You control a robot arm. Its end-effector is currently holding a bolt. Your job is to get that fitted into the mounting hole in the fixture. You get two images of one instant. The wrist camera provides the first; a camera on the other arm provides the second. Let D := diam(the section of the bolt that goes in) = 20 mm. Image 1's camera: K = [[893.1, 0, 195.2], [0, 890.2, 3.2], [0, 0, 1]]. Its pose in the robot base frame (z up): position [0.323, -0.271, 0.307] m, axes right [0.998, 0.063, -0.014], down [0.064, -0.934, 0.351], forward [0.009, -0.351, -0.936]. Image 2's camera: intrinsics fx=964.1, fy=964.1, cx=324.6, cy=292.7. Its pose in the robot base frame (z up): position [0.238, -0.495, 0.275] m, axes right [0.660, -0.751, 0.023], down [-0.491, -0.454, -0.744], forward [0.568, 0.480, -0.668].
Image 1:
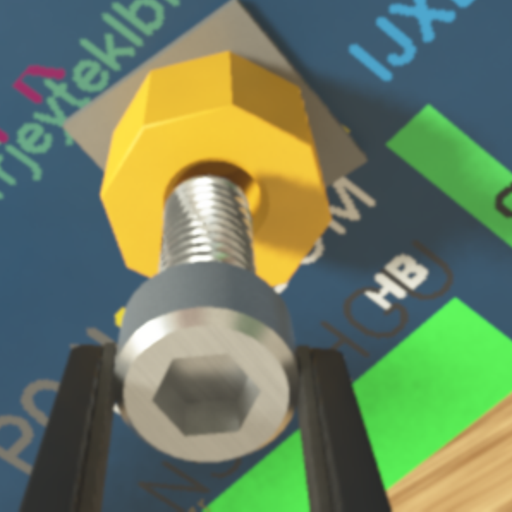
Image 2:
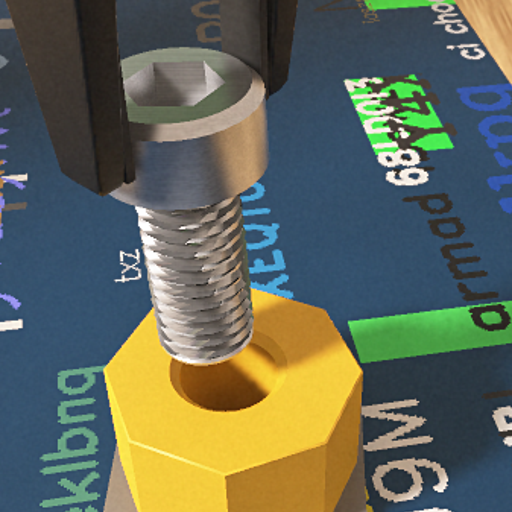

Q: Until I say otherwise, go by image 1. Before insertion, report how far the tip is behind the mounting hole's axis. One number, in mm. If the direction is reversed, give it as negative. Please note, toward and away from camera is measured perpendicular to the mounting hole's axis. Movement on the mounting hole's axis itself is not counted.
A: -4
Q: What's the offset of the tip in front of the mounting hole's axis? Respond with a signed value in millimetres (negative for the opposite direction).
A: +4
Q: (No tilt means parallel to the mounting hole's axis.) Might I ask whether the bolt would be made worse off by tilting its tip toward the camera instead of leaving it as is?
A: No
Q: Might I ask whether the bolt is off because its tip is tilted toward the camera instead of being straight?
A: No
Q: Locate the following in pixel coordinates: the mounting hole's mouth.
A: (216, 203)
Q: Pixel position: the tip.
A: (207, 213)
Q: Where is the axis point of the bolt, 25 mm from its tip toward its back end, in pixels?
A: (207, 278)
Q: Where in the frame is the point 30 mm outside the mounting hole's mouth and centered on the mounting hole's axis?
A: (217, 286)
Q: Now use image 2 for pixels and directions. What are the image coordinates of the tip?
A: (207, 334)
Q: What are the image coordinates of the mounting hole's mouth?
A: (228, 367)
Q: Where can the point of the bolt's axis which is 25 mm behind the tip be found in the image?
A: (193, 237)
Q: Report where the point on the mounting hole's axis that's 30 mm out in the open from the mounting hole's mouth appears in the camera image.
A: (221, 259)
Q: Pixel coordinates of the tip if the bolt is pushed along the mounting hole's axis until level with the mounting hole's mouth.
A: (209, 365)
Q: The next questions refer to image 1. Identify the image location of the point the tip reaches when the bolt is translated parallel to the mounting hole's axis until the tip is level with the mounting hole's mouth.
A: (207, 190)
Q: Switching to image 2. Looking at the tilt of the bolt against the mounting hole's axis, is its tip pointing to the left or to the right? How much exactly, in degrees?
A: 2.4° right
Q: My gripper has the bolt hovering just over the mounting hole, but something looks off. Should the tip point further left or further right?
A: Further left.
